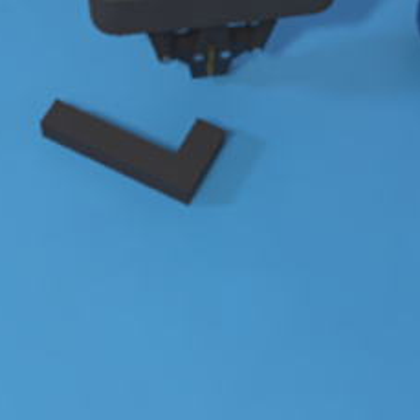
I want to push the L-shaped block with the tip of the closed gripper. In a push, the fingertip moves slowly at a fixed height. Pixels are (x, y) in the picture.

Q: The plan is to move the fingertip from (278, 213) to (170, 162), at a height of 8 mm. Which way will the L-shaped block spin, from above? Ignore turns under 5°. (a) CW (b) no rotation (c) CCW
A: b
